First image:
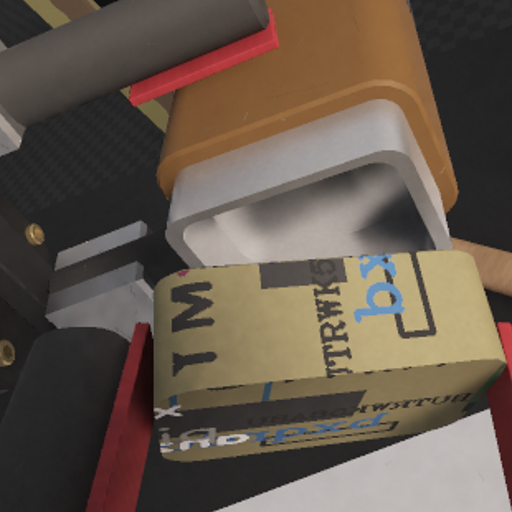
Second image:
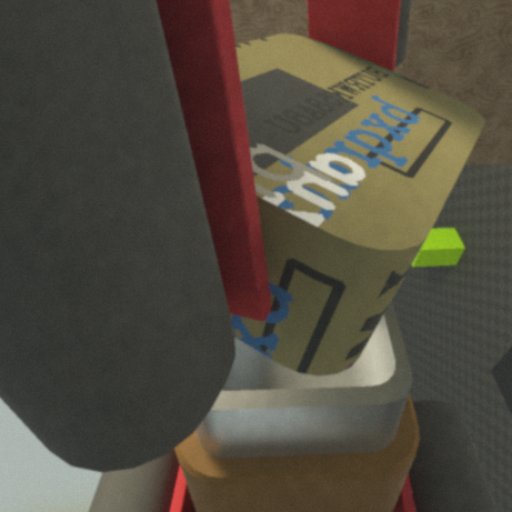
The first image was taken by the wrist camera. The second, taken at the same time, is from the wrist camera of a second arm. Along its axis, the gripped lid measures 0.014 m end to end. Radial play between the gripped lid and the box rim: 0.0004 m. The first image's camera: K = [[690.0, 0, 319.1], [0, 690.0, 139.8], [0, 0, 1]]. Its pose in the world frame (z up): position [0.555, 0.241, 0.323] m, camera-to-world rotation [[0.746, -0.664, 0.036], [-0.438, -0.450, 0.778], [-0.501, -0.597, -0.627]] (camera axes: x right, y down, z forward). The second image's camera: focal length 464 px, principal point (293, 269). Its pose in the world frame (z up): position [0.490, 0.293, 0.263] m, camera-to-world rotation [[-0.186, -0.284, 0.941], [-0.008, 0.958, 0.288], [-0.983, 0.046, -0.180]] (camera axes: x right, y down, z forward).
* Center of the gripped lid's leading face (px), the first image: (311, 308)
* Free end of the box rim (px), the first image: (311, 243)
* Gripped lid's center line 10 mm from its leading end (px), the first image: (322, 383)
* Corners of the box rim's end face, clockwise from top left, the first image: (154, 227), (403, 142), (458, 259), (239, 323)
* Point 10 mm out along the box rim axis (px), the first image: (313, 300)
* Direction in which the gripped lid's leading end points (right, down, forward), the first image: [-0.15, -0.79, 0.60]
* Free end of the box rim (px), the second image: (292, 283)
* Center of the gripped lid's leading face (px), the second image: (294, 217)
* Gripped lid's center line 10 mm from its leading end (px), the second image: (318, 139)
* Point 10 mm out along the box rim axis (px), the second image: (293, 223)
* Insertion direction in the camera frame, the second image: [-0.01, 0.73, 0.68]
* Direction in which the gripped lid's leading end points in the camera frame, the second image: [-0.25, 0.73, 0.63]
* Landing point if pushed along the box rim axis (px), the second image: (293, 284)
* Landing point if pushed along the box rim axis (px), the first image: (309, 244)
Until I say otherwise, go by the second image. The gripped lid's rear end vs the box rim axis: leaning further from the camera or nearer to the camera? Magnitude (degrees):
2° further
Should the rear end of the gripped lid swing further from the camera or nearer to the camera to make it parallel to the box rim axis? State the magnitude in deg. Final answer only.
2° nearer
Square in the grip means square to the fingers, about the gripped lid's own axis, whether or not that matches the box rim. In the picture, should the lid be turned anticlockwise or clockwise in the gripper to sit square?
anticlockwise
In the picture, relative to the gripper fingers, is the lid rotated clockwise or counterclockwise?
It's rotated clockwise.
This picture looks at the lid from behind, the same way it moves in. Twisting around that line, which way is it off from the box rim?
Clockwise.
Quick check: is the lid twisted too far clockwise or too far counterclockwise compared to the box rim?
clockwise
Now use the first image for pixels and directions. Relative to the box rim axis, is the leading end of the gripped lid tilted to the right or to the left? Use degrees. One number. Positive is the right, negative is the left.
-7
